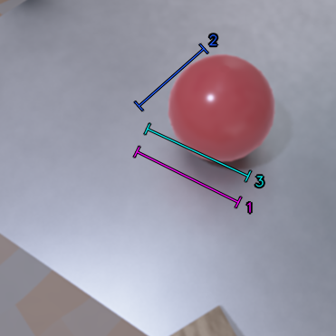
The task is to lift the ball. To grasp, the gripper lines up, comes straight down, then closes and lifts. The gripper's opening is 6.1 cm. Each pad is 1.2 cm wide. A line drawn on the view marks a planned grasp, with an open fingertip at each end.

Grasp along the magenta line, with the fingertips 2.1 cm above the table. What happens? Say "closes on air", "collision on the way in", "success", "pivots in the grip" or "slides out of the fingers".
closes on air
